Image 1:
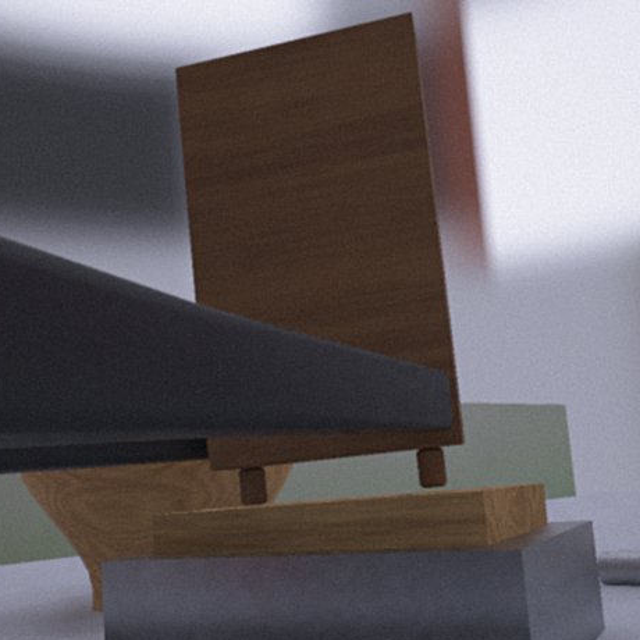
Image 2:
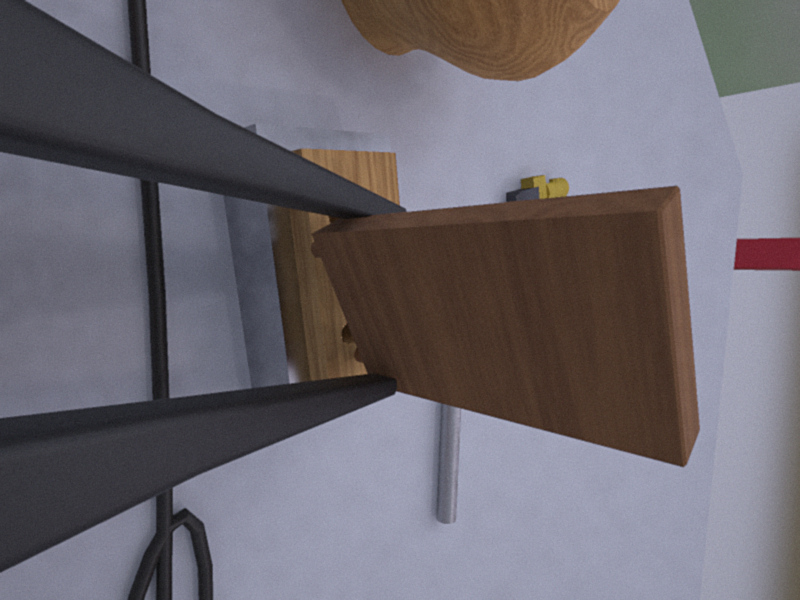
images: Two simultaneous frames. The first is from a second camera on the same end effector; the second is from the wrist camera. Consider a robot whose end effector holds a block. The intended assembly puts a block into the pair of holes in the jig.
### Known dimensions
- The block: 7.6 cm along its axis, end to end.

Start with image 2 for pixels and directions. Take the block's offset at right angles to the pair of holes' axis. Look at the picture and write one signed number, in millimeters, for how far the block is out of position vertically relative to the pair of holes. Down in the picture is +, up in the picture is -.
+7 mm

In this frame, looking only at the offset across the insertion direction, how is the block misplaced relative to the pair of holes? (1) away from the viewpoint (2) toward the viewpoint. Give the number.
2

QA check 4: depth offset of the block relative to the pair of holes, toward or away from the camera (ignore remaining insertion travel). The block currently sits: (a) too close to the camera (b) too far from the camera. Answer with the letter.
a

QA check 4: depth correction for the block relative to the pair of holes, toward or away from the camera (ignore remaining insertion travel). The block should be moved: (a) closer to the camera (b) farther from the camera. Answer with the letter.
b

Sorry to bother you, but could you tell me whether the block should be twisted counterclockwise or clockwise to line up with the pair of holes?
Clockwise

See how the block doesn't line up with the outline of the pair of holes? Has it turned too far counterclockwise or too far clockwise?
counterclockwise

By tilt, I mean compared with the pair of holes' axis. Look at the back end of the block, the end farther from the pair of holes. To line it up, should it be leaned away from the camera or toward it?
Away

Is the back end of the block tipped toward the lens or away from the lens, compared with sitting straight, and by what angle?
Toward the lens, 2°

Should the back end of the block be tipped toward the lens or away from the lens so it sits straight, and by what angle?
Away from the lens, 2°

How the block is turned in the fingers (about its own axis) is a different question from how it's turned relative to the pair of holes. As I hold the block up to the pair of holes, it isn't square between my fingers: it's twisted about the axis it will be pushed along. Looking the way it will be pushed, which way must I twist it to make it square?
Clockwise

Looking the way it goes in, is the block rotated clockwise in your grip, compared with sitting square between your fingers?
No

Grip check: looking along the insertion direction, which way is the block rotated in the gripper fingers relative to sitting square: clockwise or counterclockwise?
Counterclockwise
